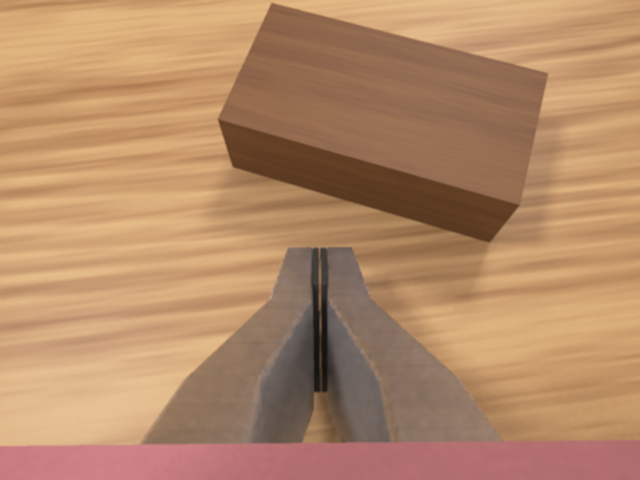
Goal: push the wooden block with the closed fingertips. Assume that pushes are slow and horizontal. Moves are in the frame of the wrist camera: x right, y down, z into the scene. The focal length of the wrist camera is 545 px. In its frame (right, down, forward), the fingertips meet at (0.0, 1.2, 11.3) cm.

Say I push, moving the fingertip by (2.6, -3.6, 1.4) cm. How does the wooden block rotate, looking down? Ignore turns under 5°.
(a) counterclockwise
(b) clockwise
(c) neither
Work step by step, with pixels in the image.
The push goes from (320, 299) to (430, 139).
In the image, it goes mostly up.
The center of mass is at (380, 123).
The push's line passes right of the center of mass.
Pushing up, right of the center of mass, turns it counterclockwise.
Answer: a

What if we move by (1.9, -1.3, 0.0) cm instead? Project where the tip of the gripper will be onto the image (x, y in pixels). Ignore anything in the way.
(412, 238)
